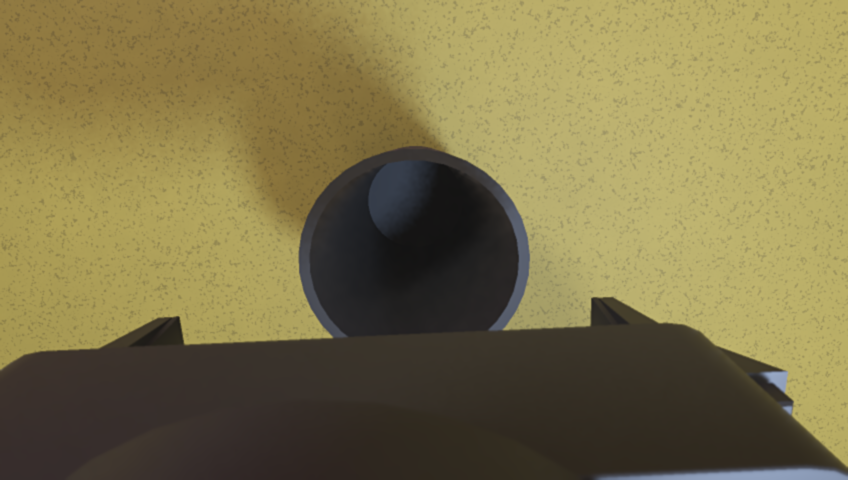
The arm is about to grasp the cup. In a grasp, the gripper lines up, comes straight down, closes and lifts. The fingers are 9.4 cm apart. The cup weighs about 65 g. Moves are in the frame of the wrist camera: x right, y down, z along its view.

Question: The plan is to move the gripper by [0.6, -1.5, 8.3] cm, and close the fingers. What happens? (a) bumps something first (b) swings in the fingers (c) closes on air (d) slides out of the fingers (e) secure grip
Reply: e

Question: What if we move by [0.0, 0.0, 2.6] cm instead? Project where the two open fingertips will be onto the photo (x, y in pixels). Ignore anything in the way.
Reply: [220, 315] and [563, 299]

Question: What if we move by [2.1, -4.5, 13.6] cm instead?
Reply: [349, 188] and [553, 179]

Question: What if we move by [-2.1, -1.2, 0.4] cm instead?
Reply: [102, 278] and [499, 259]

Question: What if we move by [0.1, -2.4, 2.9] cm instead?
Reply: [230, 229] and [566, 214]
